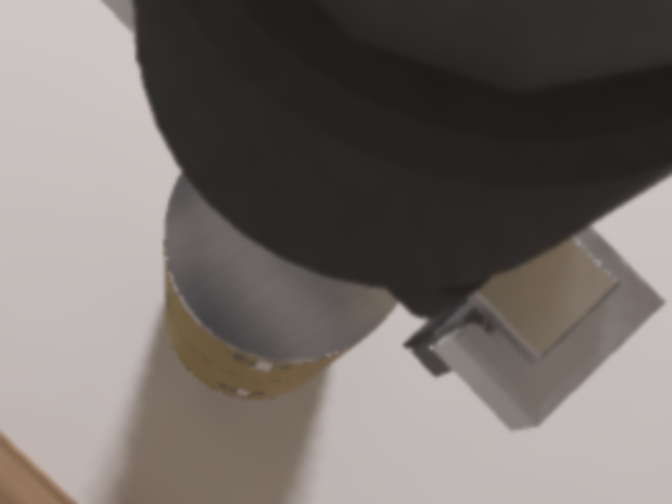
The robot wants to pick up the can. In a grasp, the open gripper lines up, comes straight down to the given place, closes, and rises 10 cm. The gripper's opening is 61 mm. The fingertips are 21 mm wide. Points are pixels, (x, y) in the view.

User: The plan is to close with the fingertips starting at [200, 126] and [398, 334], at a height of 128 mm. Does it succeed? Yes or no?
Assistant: Yes
